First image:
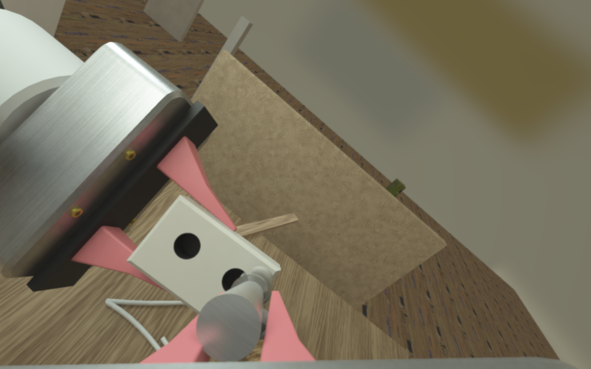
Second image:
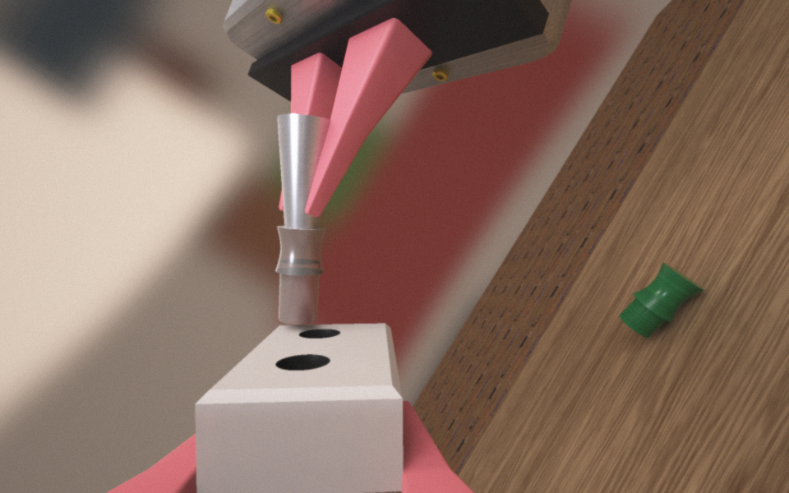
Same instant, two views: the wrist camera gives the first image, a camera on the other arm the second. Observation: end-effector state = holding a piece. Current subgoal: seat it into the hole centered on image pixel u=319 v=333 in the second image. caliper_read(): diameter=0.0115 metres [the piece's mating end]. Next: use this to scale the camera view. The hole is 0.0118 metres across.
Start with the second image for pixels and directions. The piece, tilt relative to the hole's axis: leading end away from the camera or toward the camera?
away
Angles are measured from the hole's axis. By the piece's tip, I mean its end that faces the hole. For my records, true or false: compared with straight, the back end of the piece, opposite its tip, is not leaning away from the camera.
True
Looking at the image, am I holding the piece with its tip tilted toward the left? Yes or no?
Yes
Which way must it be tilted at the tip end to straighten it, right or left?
right
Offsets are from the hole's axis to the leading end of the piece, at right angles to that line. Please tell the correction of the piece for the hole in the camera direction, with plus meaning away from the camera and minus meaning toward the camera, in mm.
-9 mm
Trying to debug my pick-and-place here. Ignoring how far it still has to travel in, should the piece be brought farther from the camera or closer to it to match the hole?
Closer
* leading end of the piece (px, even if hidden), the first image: (260, 279)
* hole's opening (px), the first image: (235, 281)
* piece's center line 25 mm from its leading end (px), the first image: (251, 293)
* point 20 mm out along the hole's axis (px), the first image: (229, 292)
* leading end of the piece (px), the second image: (297, 319)
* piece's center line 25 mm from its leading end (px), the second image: (301, 237)
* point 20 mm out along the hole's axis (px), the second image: (318, 263)
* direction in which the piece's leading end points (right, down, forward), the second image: [-0.07, 0.99, 0.11]
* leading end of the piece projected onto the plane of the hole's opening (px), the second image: (298, 327)
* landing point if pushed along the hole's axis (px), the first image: (260, 278)
